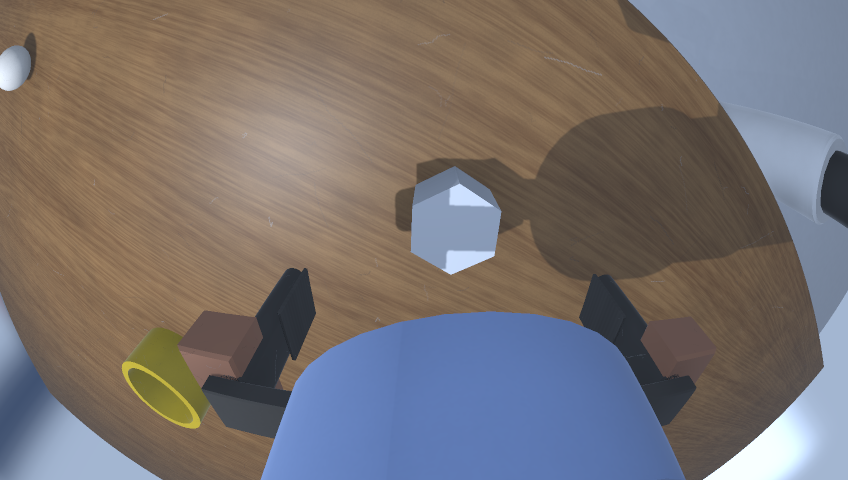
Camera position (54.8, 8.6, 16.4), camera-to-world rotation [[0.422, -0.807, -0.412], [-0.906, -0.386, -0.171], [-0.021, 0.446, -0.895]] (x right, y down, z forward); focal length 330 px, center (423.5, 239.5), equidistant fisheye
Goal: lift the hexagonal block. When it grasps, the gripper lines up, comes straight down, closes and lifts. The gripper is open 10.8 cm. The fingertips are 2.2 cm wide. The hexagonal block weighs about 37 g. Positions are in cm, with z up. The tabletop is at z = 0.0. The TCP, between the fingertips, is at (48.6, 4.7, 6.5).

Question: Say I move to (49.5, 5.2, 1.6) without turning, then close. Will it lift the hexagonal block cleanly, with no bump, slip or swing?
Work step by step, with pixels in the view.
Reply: Open fingertips: (338, 216) and (551, 222)
Their height above the table: 1.6 cm
Way in: clear.
The fingers overlap it by 1.5 cm from their tips.
Width at the pads: 3.8 cm
Once gripped, the pads press on it head-on.
Weight: about 37 g
Center of mass: (453, 218), 0.0 cm horizontally from the middle of where it's gripped
The pads can hold that.
Answer: Yes.

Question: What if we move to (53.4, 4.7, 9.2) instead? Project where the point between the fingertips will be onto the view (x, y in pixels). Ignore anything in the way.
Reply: (548, 216)

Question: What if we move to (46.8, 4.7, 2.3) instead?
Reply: (432, 273)

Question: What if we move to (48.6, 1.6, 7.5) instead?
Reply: (526, 338)

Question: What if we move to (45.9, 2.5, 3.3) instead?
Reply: (462, 311)

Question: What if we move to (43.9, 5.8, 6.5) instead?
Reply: (379, 364)

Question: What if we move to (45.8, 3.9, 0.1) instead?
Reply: (436, 271)

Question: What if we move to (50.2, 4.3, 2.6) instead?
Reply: (471, 222)

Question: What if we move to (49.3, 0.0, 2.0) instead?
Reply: (533, 265)
